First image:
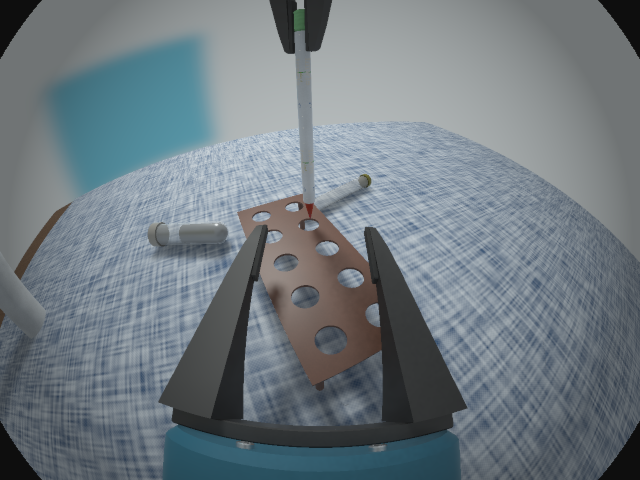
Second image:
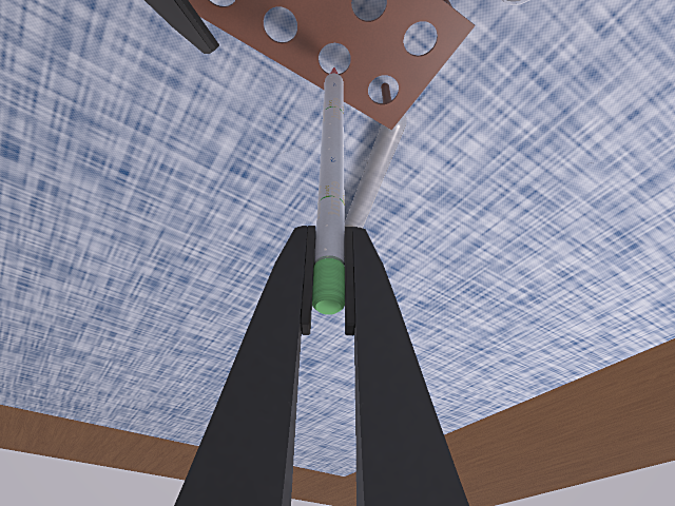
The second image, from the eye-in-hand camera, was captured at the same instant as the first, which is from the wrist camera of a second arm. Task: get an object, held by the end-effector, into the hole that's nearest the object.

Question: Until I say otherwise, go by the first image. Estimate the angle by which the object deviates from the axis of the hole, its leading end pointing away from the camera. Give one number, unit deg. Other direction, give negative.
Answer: 0
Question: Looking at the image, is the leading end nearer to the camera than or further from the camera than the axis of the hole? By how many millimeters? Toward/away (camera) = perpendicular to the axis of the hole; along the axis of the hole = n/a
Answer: Further, 2 mm
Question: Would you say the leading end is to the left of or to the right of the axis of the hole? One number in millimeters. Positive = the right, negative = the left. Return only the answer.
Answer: 1
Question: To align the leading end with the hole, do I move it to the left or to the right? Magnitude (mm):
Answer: Left, 1 mm
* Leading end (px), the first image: x=310, y=218
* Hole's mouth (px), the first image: x=308, y=224
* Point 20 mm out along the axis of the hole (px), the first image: x=307, y=201
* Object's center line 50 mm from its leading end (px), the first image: x=306, y=153
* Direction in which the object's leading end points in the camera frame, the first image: [0.02, 0.76, 0.65]
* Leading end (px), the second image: x=334, y=68
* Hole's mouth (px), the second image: x=334, y=59
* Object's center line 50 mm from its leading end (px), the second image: x=332, y=122
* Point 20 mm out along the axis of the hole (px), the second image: x=334, y=78
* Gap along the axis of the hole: 4 mm
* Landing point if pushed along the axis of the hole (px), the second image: x=334, y=64
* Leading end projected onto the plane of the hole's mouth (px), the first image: x=310, y=222
